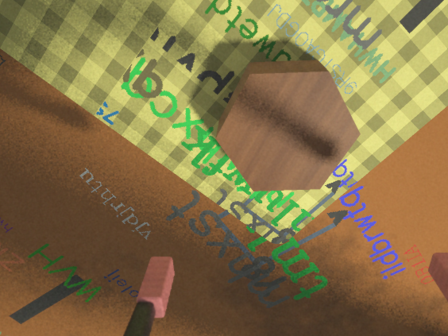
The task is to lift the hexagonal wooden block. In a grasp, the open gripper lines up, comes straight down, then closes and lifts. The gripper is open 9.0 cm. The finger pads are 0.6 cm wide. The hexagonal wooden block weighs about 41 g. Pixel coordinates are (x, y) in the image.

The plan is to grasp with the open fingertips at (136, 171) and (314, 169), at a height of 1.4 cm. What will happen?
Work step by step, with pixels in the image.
Way in: a finger hits the hexagonal wooden block at (320, 172).
Answer: A finger hits the hexagonal wooden block on the way in.
